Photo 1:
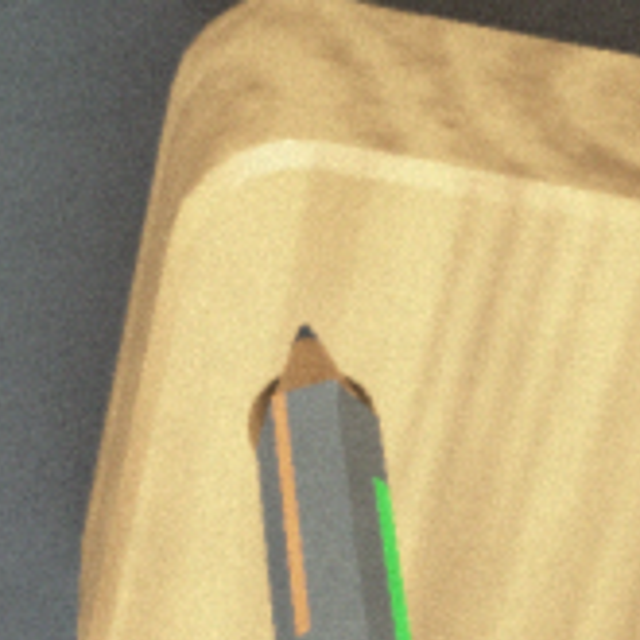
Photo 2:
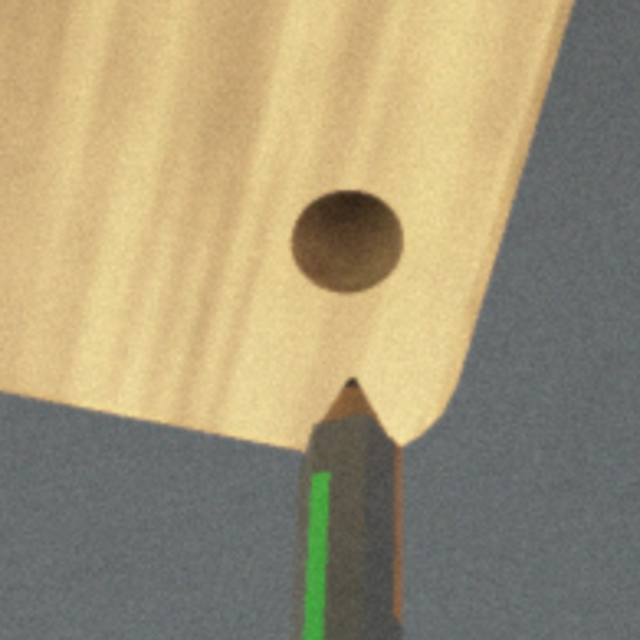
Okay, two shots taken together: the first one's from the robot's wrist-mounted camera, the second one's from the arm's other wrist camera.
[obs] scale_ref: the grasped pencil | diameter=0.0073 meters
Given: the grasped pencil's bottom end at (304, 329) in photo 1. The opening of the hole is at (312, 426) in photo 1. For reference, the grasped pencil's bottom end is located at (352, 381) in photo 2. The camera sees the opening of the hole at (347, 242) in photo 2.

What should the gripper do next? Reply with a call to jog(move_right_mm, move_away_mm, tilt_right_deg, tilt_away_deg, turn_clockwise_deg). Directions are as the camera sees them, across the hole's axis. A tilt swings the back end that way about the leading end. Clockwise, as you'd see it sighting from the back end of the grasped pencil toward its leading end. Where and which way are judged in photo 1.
jog(0.2, 8.9, -2, -2, 0)

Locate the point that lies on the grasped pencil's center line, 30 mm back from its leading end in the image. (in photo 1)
(339, 615)

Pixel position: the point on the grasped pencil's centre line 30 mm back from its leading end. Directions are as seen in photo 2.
(346, 591)

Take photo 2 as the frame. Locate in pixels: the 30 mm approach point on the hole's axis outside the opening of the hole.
(358, 454)

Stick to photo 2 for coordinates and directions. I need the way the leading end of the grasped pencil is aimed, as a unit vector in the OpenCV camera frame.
[0.06, -0.58, 0.82]

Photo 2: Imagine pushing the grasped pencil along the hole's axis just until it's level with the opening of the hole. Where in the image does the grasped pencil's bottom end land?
(350, 353)

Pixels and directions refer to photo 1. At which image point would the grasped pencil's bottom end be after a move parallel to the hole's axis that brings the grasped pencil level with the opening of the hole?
(303, 295)
